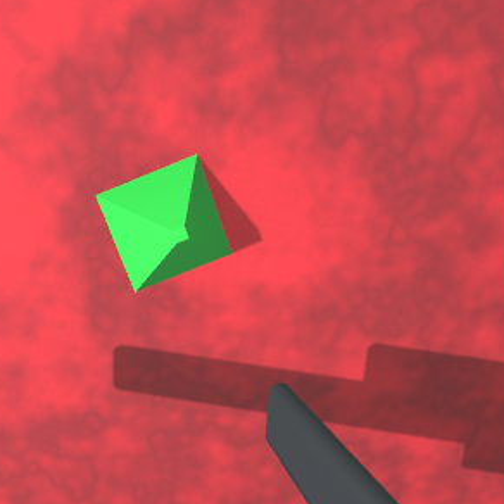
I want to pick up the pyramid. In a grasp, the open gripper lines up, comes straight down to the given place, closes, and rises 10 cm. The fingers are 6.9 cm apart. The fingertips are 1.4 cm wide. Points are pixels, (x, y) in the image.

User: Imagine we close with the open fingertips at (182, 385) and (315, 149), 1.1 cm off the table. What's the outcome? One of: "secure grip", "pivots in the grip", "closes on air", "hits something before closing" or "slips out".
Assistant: closes on air
